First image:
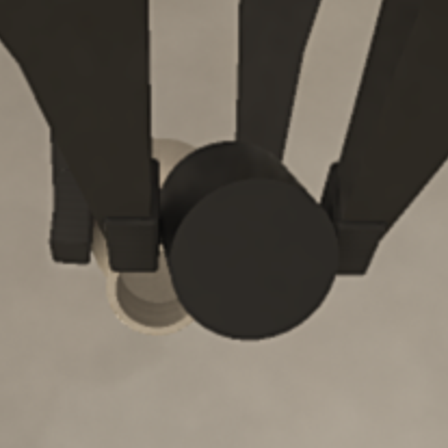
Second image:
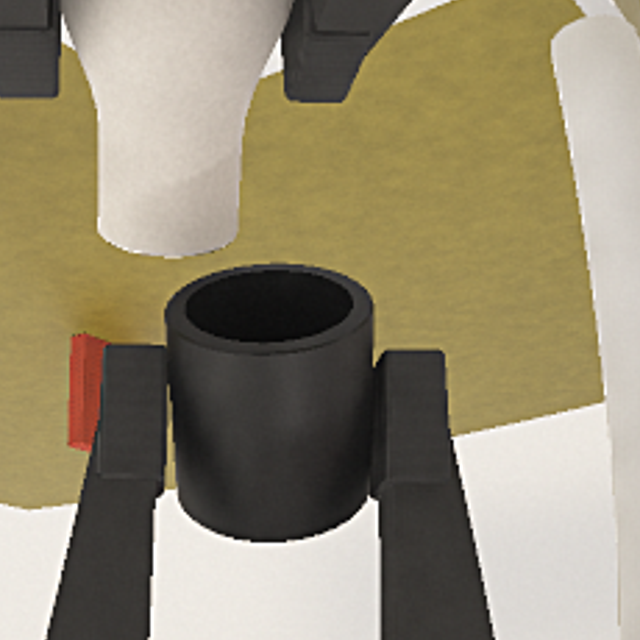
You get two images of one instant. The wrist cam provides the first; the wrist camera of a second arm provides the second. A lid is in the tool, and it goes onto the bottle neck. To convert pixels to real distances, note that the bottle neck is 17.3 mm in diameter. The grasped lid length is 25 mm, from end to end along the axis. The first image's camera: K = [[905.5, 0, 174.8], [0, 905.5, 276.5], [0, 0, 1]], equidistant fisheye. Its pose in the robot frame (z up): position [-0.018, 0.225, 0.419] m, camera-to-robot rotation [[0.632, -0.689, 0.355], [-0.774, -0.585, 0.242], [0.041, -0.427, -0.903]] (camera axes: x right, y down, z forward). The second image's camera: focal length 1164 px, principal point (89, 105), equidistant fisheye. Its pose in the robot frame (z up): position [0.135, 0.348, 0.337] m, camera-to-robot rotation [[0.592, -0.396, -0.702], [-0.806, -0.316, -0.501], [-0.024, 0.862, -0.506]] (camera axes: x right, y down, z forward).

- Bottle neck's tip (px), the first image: (156, 289)
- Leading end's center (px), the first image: (228, 211)
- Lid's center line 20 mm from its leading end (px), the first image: (249, 251)
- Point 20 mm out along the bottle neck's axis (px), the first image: (153, 337)
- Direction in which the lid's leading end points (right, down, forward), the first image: [-0.10, -0.35, 0.93]
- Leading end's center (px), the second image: (268, 304)
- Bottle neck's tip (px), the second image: (167, 231)
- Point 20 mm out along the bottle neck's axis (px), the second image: (162, 373)
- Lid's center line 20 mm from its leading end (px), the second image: (273, 452)
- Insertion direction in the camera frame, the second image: [0.01, -0.97, -0.26]
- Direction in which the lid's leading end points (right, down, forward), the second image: [-0.09, -0.96, -0.26]
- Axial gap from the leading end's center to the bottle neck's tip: 2.7 mm
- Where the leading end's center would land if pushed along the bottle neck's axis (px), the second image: (270, 282)
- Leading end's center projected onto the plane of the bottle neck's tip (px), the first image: (227, 207)

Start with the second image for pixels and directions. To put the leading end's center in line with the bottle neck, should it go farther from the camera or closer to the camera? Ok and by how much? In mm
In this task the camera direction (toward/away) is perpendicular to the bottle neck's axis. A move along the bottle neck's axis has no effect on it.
Farther, 14.2 mm

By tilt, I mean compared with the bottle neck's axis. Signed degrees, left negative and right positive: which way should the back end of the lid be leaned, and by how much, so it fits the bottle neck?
-6°

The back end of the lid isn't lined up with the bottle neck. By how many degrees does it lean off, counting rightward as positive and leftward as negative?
+6°

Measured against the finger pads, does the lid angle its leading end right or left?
Left

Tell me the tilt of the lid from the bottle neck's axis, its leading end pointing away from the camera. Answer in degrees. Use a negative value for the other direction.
-1
